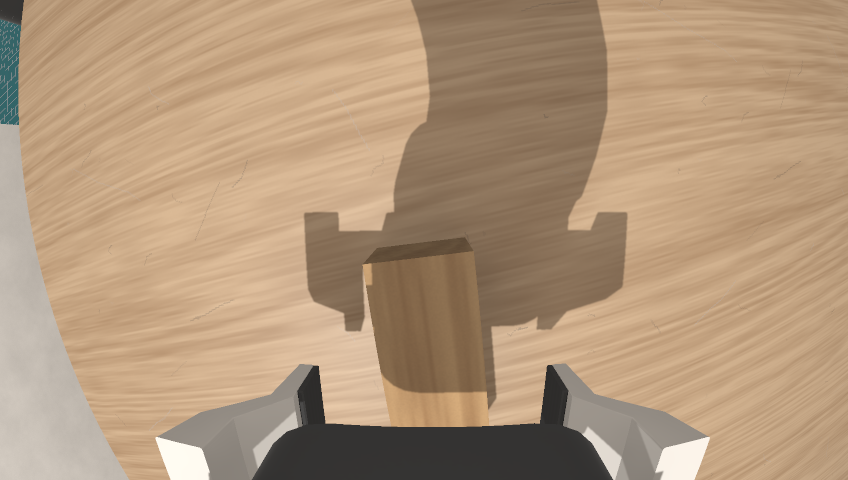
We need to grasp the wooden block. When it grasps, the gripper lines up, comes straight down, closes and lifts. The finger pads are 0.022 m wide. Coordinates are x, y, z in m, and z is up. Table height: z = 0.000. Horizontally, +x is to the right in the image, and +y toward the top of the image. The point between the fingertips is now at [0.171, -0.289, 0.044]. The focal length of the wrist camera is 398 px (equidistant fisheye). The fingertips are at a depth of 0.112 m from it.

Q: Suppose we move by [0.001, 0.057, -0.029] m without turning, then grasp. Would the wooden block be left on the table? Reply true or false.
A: true

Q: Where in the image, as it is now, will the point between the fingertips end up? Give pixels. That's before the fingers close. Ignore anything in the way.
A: [436, 202]
